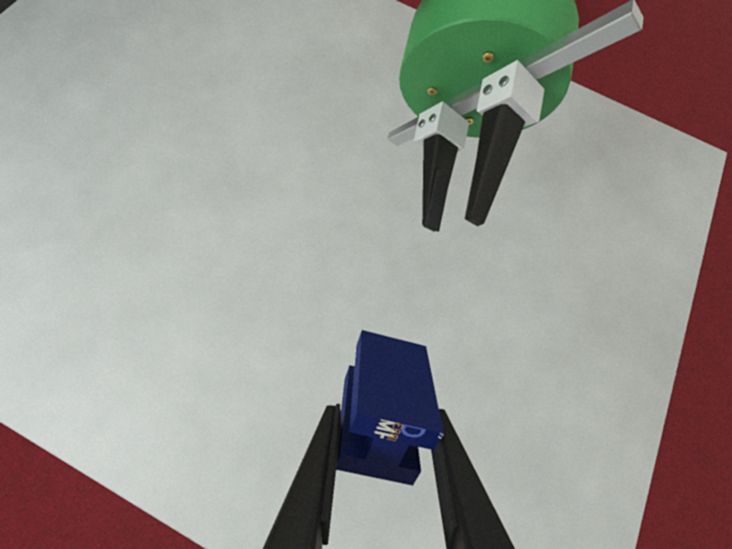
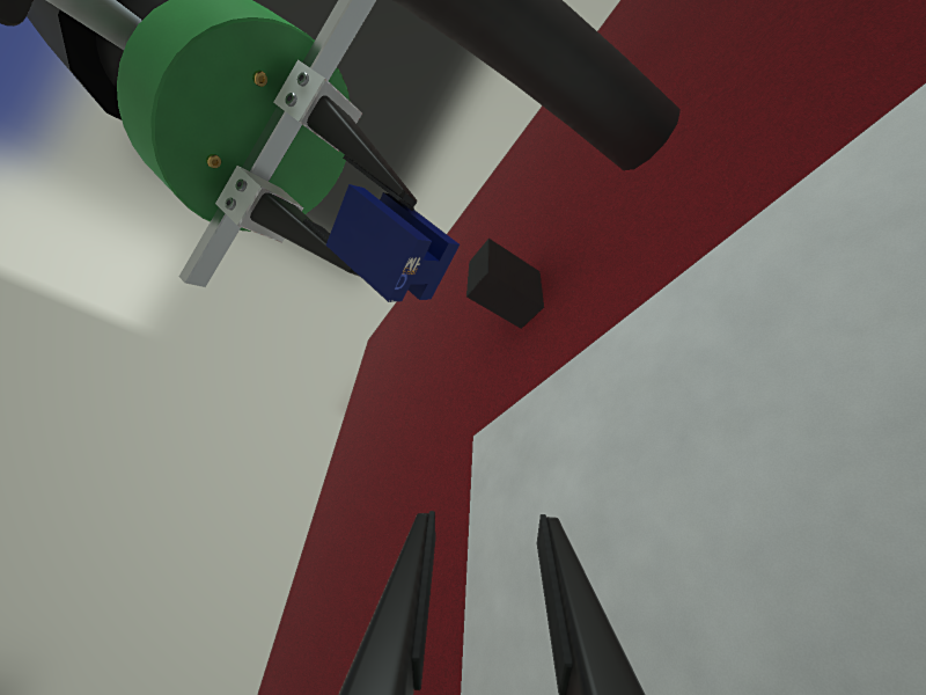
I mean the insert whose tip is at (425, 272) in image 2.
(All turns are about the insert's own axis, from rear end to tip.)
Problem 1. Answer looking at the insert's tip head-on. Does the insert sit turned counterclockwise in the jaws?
Yes
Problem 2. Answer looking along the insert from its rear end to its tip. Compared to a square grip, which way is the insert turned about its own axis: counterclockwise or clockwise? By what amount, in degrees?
15° clockwise
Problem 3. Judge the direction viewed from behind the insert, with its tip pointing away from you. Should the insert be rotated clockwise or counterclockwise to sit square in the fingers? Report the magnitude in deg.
15° counterclockwise
